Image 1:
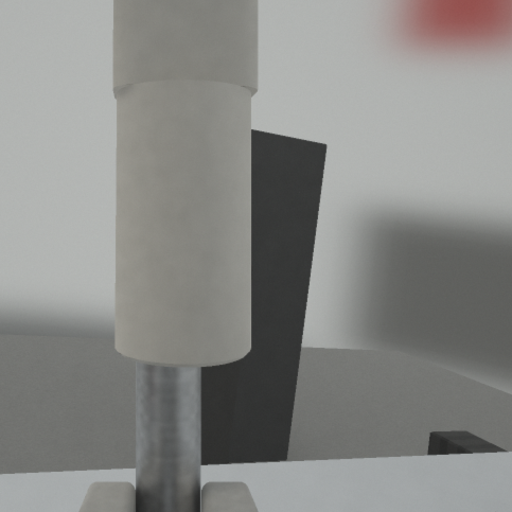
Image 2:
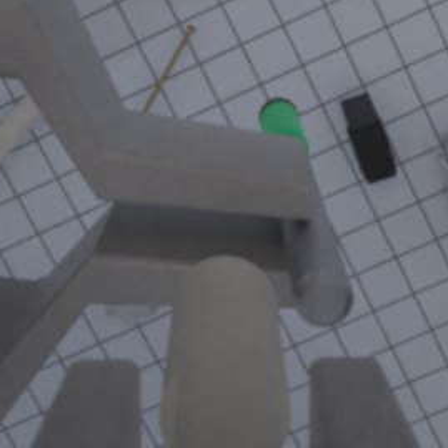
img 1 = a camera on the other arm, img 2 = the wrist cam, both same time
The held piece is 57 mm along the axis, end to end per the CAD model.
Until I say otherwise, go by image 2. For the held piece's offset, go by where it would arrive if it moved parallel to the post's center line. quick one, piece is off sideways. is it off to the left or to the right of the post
to the left
